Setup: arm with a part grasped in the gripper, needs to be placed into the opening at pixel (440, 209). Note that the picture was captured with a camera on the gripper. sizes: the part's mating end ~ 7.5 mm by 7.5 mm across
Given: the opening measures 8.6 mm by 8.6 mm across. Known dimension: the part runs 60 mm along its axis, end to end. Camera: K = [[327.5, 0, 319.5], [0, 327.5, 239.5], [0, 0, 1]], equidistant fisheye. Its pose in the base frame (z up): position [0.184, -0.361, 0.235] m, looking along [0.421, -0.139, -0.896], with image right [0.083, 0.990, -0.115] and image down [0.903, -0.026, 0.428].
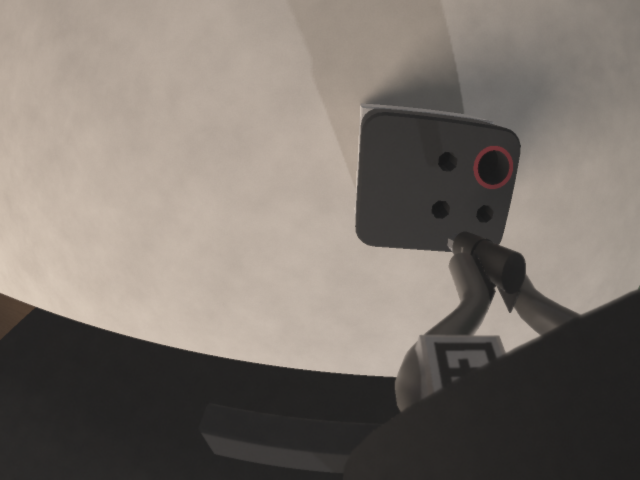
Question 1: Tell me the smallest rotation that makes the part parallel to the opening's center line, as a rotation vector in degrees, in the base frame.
[-1, 18, 0]
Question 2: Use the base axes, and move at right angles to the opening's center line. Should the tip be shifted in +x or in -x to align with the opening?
-x
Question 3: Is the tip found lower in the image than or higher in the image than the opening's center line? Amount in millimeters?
8.4 mm lower
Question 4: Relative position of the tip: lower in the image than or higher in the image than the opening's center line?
Lower
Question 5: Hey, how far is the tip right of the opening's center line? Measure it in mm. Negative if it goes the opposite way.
+4.1
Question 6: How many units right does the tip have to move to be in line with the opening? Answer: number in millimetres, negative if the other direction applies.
-4.1
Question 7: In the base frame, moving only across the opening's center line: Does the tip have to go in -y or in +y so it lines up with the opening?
-y
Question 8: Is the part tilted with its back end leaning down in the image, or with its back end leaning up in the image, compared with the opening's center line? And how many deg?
18.1° up
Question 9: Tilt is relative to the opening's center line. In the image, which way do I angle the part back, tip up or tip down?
Tip up
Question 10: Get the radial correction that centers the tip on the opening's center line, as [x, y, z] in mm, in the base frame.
[-8.7, -3.4, 0.0]
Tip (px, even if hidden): (455, 242)
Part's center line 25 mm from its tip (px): (473, 251)
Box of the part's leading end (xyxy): [448, 235, 461, 249]
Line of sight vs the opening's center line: 24.2°
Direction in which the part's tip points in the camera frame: [0.14, -0.12, 0.98]
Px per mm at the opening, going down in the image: 2.1
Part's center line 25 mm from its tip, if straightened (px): (471, 272)
